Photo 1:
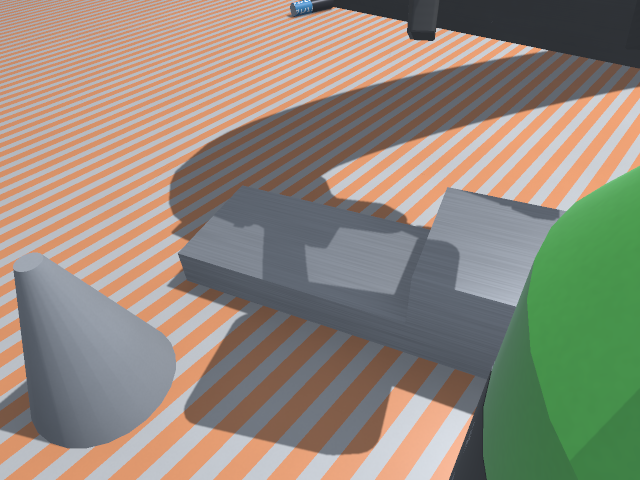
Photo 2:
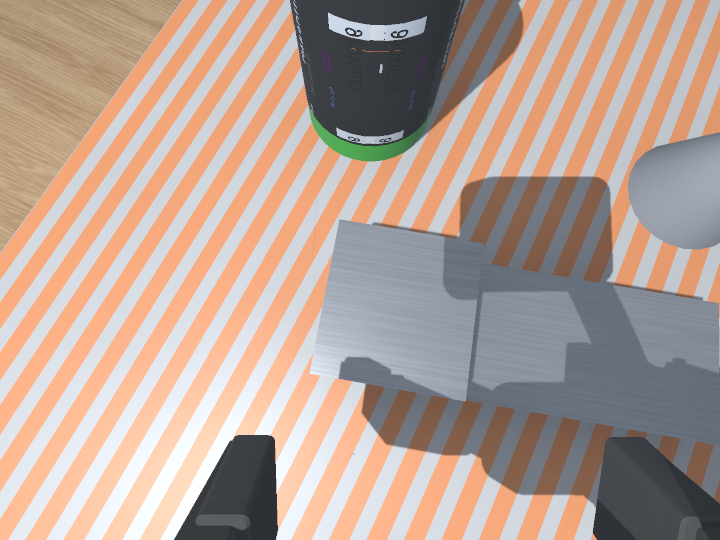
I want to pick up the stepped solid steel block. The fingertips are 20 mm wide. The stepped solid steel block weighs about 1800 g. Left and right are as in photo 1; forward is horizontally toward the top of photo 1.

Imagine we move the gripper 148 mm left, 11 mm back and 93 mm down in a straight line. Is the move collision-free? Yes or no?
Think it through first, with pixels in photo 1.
Path of the gripper's tip: [531, 41] to [172, 264]
Height above the table: 98 mm to 5 mm
After 142 mm, a finger hits the stepped solid steel block at [316, 237].
Answer: No
